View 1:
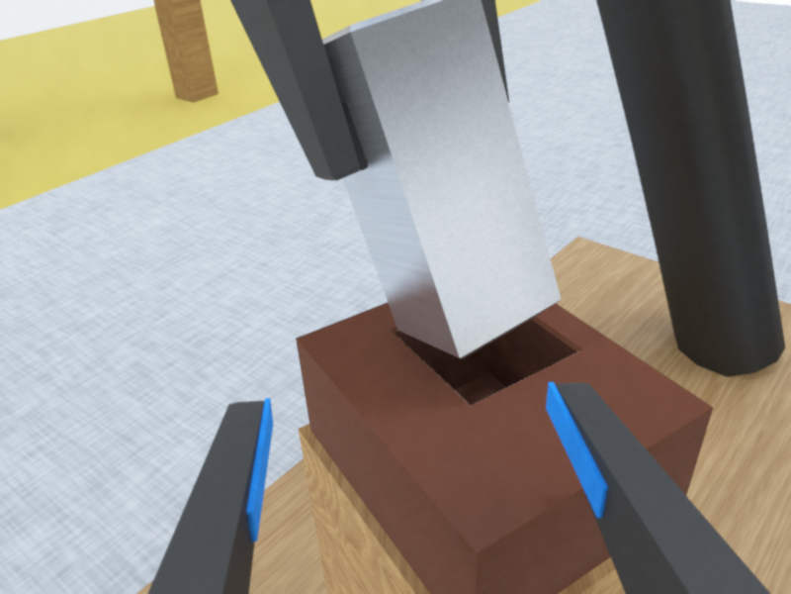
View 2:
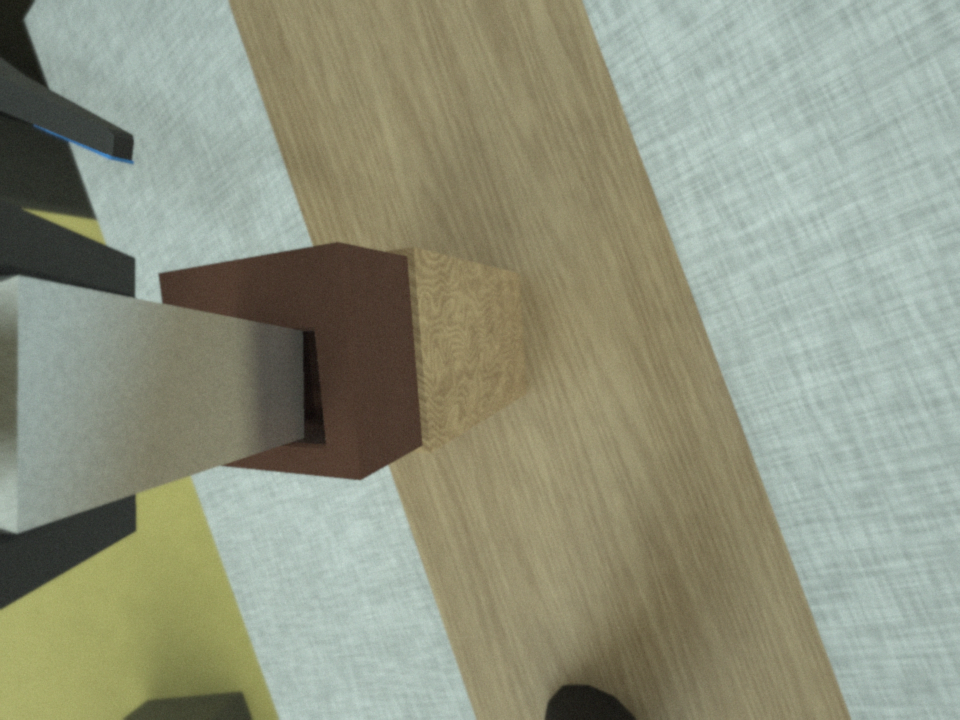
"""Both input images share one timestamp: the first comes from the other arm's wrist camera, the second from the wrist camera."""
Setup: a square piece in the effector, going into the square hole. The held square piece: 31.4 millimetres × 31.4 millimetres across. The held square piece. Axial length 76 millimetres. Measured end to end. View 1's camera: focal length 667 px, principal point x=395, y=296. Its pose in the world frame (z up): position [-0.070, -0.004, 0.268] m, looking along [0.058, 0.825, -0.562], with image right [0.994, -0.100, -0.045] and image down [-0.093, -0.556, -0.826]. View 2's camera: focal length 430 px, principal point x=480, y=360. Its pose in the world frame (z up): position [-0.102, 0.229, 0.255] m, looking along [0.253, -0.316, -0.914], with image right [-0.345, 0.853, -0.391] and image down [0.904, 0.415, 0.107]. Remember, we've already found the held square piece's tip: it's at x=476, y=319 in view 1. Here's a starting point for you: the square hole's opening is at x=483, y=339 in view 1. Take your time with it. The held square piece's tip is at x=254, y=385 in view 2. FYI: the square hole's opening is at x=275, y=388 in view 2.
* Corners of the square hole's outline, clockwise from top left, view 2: x=230, y=336, x=312, y=330, x=323, y=445, x=243, y=440
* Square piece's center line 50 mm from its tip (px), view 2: x=93, y=394
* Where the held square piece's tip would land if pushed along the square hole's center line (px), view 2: x=274, y=381
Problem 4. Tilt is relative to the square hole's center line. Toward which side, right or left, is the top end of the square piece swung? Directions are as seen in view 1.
left
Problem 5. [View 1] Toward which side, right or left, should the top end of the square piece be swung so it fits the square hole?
right
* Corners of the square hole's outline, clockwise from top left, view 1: x=393, y=330, x=493, y=289, x=578, y=349, x=471, y=402
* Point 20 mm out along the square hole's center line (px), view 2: x=215, y=401
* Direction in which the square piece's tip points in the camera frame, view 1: [0.32, 0.89, 0.33]
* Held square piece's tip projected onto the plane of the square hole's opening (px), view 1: x=476, y=342
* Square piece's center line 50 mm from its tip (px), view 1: x=417, y=133
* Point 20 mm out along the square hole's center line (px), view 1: x=485, y=276
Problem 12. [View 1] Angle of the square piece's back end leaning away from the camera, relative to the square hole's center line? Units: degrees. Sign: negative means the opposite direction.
11
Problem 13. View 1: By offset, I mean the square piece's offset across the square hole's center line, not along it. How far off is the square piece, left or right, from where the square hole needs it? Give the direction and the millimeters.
1.9 mm left
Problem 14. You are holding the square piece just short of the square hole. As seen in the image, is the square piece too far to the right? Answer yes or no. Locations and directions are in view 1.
No
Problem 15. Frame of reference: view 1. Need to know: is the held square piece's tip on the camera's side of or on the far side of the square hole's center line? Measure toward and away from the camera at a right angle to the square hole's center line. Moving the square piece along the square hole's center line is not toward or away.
Camera's side
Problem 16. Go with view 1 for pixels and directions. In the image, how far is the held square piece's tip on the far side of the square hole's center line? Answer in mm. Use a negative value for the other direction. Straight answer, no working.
-1.4
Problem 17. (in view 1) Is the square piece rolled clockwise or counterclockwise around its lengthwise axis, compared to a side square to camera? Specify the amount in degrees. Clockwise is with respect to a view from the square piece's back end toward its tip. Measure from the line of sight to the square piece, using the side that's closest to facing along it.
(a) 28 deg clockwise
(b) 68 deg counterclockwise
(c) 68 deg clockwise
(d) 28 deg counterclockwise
d
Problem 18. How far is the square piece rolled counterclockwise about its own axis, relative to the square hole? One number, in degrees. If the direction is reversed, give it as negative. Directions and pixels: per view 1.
-1
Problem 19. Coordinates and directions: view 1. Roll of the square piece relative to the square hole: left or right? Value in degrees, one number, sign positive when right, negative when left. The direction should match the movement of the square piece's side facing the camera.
-1
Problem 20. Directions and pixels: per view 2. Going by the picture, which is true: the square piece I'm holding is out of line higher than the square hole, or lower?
higher
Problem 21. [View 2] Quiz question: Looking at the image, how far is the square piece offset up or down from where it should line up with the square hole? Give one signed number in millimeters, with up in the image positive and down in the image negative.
+2.3 mm
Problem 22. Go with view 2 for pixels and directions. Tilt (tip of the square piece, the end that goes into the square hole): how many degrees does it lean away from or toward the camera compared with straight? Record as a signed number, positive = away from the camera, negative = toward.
21°
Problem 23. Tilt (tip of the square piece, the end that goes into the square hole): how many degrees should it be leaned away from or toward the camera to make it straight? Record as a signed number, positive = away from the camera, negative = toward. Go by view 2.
-21°
